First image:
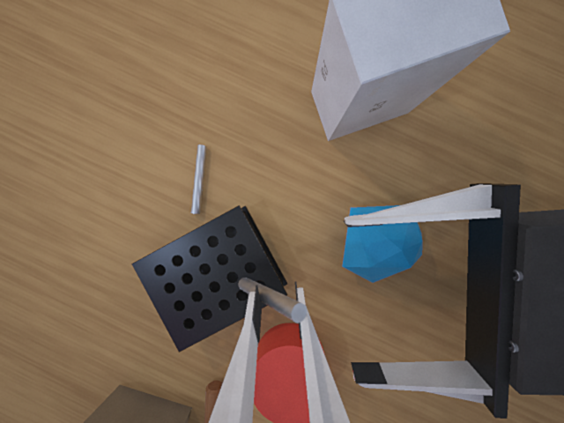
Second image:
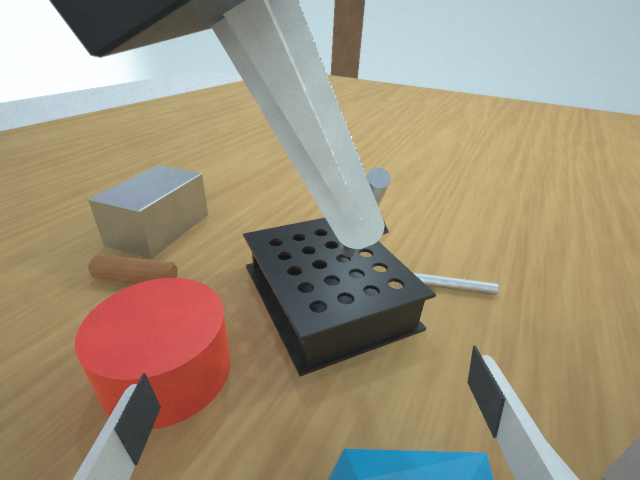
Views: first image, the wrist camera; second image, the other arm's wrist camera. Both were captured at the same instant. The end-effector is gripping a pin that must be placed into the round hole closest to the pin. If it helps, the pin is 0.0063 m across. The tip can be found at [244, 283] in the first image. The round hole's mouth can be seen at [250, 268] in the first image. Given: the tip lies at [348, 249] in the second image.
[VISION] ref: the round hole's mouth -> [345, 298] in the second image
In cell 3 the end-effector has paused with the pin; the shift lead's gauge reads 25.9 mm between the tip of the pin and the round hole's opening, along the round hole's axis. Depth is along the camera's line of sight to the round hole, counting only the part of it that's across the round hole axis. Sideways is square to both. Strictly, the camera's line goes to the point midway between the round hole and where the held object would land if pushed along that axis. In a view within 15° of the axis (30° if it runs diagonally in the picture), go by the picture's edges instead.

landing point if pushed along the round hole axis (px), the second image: [342, 300]
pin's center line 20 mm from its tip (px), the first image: [261, 292]
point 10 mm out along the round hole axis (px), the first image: [247, 272]
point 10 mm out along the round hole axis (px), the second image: [347, 279]
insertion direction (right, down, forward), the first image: [0.03, -0.01, 1.00]

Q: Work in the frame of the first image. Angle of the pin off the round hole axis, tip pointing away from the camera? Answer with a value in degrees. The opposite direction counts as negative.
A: 23

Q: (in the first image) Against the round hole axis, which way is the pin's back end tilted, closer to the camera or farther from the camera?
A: closer
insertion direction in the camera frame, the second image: [-0.04, 0.83, 0.55]
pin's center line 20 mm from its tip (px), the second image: [358, 226]
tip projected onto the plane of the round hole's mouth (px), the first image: [252, 270]

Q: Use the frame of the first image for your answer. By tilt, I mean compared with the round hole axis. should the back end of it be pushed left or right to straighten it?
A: left

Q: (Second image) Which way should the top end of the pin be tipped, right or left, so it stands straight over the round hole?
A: It should be tipped left.

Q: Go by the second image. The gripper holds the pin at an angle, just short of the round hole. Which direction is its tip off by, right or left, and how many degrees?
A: Left, 7 degrees

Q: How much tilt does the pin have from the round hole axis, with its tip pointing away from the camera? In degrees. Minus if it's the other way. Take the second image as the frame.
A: 32

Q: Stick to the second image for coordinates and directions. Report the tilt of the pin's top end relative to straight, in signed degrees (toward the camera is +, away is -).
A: +32°
